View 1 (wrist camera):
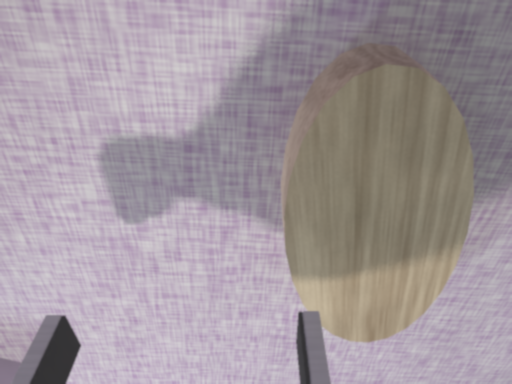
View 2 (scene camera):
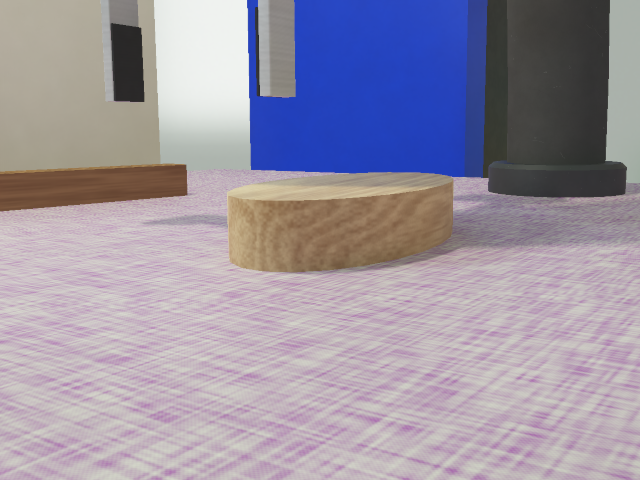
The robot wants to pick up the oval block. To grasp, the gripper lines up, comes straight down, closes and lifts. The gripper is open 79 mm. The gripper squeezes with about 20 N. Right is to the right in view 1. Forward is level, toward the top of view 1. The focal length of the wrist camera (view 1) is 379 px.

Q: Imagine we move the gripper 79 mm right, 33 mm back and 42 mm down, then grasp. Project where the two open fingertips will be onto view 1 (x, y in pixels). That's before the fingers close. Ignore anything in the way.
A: [285, 294] and [445, 291]

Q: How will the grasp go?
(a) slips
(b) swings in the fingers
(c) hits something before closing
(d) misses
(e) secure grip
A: e

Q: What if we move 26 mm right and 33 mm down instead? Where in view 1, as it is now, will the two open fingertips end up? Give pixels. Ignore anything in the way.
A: [164, 260] and [350, 257]

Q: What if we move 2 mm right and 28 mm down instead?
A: [105, 269] and [296, 266]
